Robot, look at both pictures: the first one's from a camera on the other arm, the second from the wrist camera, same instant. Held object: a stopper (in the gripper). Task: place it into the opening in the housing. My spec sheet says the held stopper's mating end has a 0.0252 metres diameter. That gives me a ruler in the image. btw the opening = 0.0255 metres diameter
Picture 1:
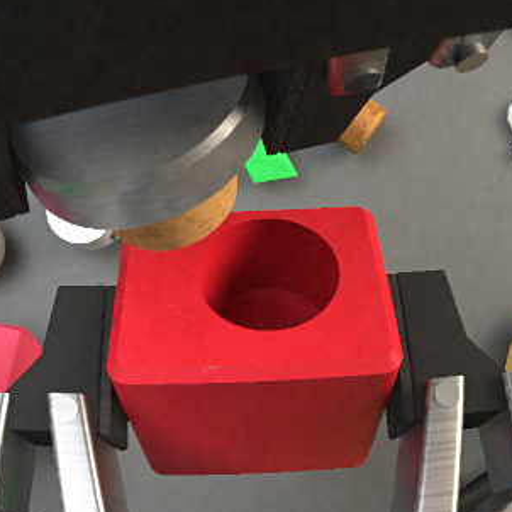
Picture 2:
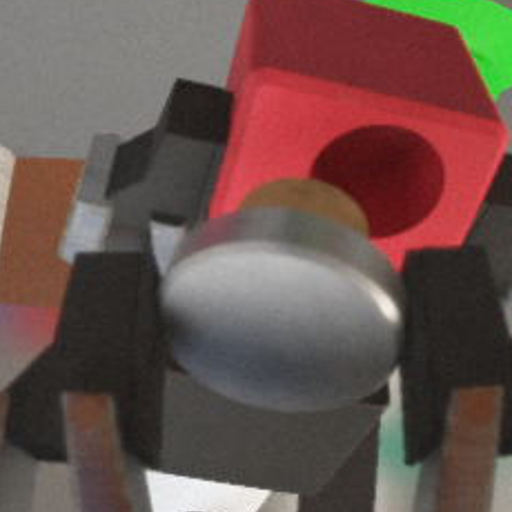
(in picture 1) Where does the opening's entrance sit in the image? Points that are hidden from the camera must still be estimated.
(268,270)
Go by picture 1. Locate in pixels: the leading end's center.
(170,193)
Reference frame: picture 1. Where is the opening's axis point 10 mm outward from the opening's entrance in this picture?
(267,233)
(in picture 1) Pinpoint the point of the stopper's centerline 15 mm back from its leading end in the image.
(141,127)
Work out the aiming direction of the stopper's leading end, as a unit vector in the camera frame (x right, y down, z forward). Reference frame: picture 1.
[0.19, 0.61, 0.77]
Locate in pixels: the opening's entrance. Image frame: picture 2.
(376,184)
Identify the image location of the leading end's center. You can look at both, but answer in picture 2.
(300,230)
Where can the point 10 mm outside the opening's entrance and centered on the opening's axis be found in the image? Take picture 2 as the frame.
(382,217)
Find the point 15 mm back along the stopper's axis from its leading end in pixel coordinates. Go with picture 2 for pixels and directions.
(285,298)
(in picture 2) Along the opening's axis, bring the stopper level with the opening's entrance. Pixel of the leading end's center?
(297,163)
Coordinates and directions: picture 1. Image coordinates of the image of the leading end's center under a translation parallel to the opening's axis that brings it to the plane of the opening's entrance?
(183,270)
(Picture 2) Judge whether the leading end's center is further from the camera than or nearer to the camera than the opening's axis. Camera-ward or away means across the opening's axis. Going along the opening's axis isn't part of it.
Nearer
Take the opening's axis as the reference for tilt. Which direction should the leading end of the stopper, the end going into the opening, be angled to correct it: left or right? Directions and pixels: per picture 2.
left
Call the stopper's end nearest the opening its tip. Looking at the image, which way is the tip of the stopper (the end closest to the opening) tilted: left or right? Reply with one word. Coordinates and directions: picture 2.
right
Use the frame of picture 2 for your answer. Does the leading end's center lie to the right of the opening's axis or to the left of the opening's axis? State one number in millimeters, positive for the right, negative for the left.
-13.7
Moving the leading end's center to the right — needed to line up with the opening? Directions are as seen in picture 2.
Yes
